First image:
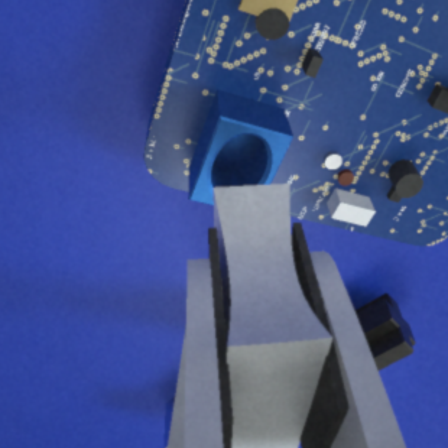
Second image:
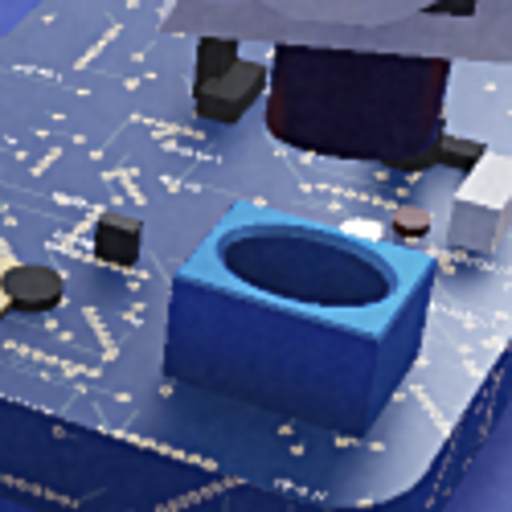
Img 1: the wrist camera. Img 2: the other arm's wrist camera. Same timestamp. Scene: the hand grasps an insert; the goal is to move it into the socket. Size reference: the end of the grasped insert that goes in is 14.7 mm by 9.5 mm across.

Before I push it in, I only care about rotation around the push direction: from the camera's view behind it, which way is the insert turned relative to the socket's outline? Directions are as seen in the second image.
Counterclockwise

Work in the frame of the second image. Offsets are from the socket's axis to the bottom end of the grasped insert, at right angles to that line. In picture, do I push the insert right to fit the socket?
No
